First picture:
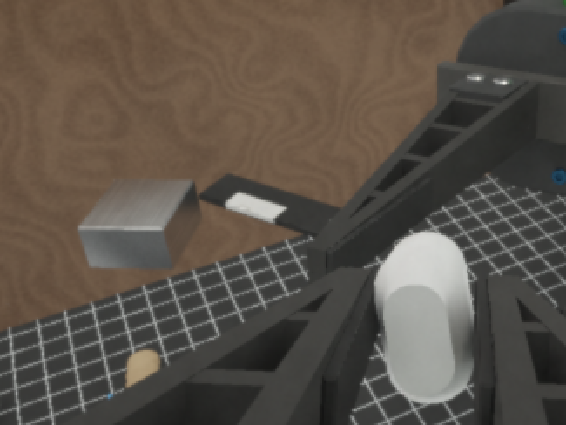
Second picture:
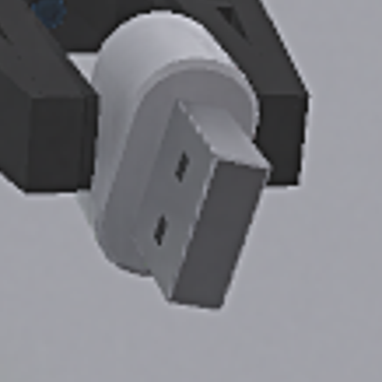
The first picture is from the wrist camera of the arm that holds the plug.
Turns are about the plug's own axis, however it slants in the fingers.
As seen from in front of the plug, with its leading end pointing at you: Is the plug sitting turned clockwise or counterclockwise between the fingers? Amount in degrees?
clockwise, 12°

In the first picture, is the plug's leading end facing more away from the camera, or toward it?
away

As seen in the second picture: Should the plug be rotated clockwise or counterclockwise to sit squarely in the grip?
counterclockwise
